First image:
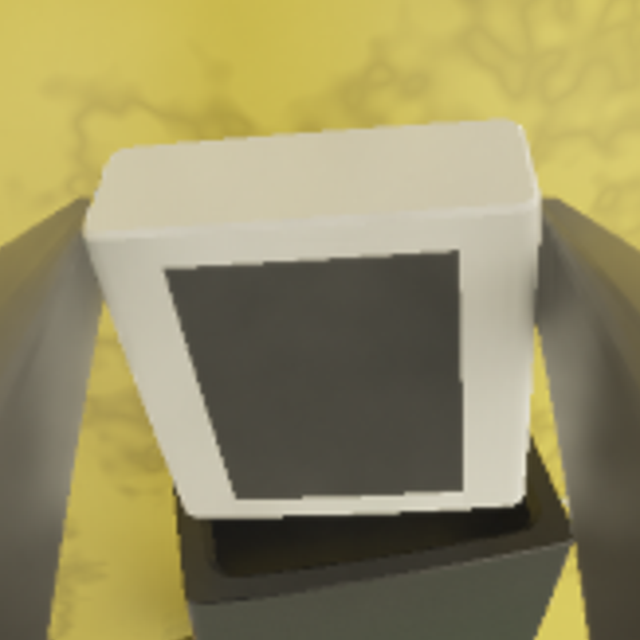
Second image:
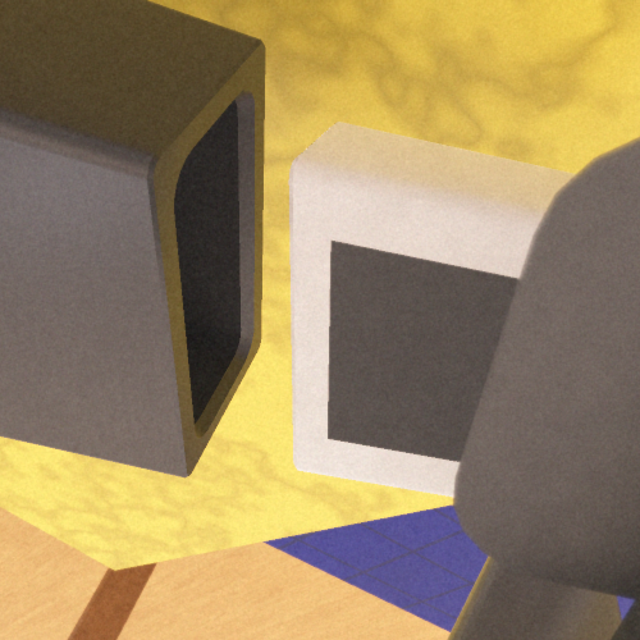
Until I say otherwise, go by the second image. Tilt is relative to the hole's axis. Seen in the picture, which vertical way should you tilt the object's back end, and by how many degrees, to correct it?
Down, 5°

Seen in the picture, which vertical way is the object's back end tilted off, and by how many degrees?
Up, 5°

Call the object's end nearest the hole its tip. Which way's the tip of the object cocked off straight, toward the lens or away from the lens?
Away

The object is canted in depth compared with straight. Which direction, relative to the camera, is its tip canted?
Away from the camera

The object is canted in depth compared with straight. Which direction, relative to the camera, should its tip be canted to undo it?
Toward the camera

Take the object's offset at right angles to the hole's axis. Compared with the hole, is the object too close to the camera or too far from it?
Too close
